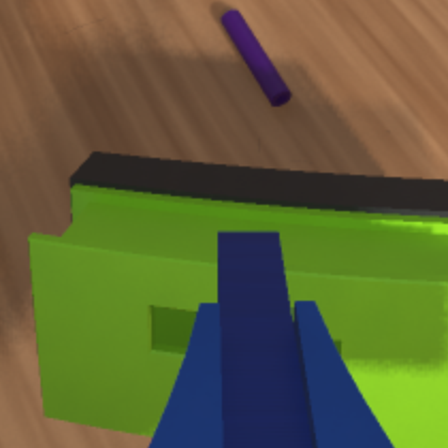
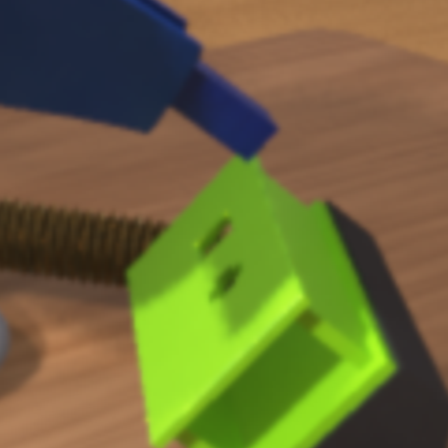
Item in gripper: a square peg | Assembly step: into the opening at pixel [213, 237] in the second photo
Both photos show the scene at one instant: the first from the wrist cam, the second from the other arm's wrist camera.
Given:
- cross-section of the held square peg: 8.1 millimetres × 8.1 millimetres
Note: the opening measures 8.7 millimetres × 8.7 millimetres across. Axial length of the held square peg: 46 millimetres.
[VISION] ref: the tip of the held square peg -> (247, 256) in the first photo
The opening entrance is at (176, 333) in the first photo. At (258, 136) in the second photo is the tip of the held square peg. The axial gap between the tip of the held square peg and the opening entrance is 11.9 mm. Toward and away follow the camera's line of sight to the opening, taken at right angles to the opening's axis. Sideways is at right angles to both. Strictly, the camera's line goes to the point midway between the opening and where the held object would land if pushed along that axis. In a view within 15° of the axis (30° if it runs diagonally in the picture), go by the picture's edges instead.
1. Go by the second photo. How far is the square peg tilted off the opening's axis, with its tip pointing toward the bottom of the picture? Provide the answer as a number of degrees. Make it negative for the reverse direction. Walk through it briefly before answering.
Tip at (258, 136)
10 mm back along its center line: (219, 108)
If it were straight, that would be at (217, 104)
The difference has a component of 2.7 px toward the bottom of the picture
At about 5.85 px/mm, that's 2.7 / 5.85 = 0.5 mm
Its back end leans asin(0.5 / 10) = 3° that way, so its tip points toward the top of the picture
Answer: -3

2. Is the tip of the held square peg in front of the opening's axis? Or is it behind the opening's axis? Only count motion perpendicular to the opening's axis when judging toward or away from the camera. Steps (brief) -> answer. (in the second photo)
The second photo: tip at (258, 136), opening at (213, 237)
The first photo: tip at (247, 256), opening at (176, 333)
Let g be the gap along the axis, d the offset away from the second photo's camera, and s the offset downward in the second photo
s ≈ -19.4 mm
In the second photo it looks 5.1 mm out along the axis: 0.94 g + 0.34 d + 0.01 s = 5.1
In the first photo it looks 4.3 mm across the axis (right is positive): -0.84 d + 0.54 s = 4.3
Solving: g = 12.0 mm, d = -17.6 mm
Answer: In front

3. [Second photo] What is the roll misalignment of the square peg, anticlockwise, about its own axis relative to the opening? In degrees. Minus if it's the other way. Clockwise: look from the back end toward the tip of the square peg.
1

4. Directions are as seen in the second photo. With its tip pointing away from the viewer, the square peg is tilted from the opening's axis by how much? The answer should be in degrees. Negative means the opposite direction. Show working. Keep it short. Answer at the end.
If it were straight, the square peg would be seen about 71° from end-on
It's seen about 59° from end-on
Its back end leans 71 - 59 = 12° toward the viewer, so its tip points away from the viewer
Answer: 12
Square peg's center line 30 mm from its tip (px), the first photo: (258, 390)
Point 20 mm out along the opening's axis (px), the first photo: (141, 407)
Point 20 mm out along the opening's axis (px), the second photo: (136, 177)
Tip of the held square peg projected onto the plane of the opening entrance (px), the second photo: (305, 175)
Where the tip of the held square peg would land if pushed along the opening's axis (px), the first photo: (262, 218)
